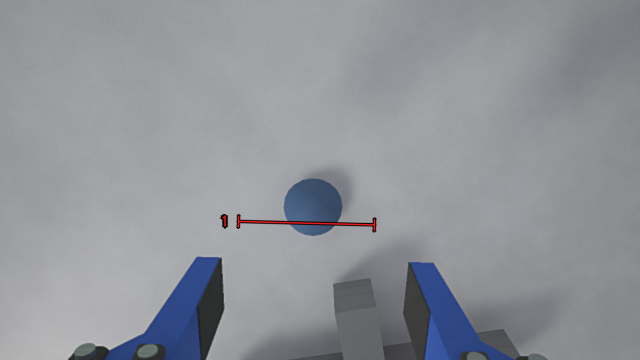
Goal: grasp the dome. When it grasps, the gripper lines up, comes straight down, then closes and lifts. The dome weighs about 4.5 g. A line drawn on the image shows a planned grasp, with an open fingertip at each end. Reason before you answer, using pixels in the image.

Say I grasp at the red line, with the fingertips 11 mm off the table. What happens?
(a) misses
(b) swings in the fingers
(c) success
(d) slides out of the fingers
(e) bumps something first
Open fingertips: (238, 221) and (374, 224)
Way in: clear.
The fingers overlap it by 4 mm from their tips.
They meet a corner or a slope.
That's too steep for friction to hold.
Answer: d
